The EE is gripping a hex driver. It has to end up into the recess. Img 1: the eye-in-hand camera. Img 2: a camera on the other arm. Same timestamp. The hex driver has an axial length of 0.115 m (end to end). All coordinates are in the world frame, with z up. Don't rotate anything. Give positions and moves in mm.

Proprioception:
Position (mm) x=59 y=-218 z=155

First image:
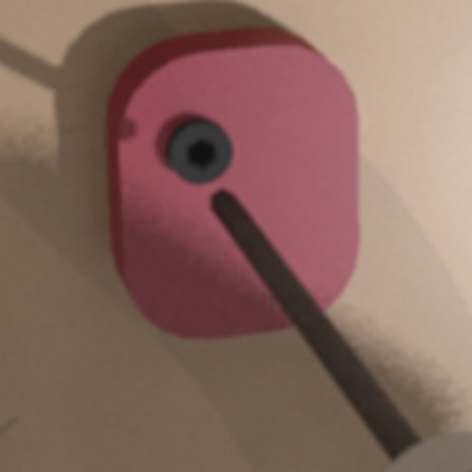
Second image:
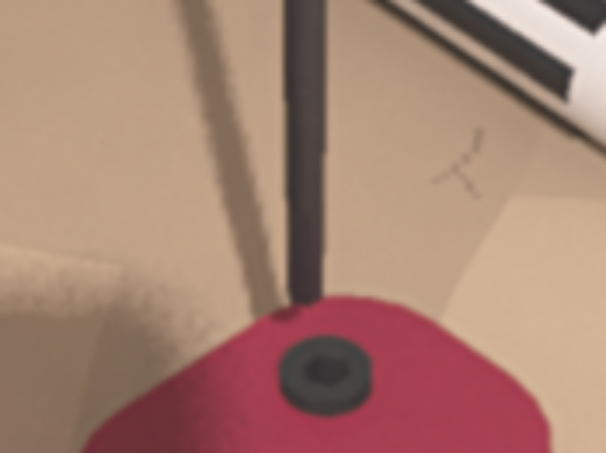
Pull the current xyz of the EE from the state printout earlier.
x=59 y=-218 z=155
